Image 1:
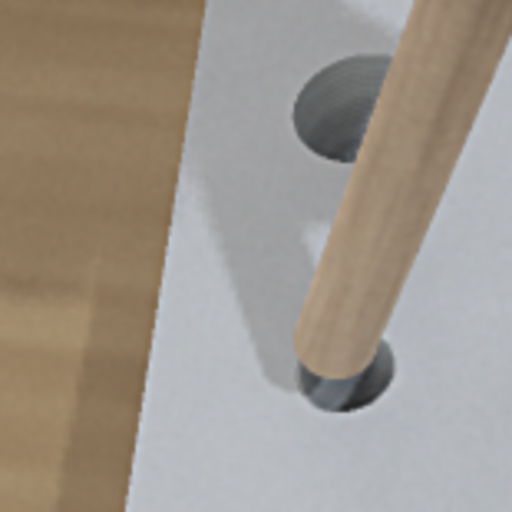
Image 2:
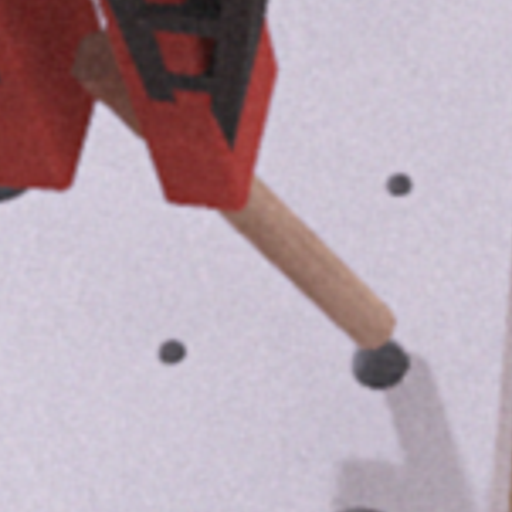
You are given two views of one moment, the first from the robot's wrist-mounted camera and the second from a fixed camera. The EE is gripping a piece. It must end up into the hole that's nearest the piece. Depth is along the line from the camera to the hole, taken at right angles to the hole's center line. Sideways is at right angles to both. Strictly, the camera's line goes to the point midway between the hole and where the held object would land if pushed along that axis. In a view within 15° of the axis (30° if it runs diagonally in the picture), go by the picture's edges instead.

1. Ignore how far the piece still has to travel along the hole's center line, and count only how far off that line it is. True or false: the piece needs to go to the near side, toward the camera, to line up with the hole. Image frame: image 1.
False
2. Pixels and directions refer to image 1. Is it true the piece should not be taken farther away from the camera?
No
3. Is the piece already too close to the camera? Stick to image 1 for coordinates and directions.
Yes
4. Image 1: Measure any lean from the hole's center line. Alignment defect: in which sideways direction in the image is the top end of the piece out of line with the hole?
Right
